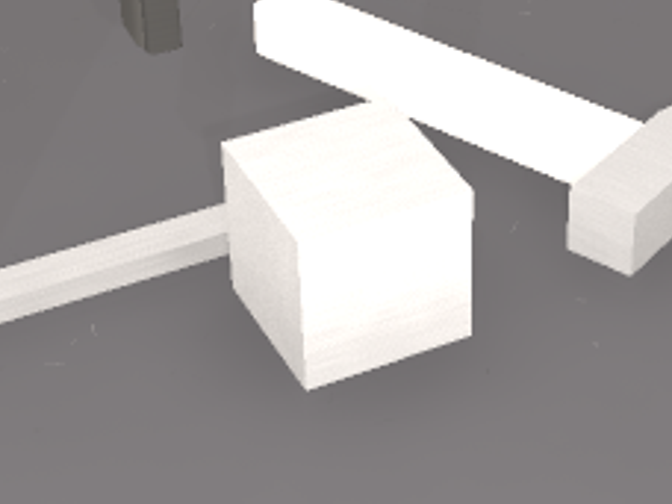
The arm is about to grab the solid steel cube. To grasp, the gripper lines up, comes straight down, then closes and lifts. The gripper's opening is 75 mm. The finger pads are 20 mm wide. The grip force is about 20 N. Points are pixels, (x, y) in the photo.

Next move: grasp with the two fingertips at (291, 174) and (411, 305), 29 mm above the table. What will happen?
It's held firmly, and lifts cleanly.
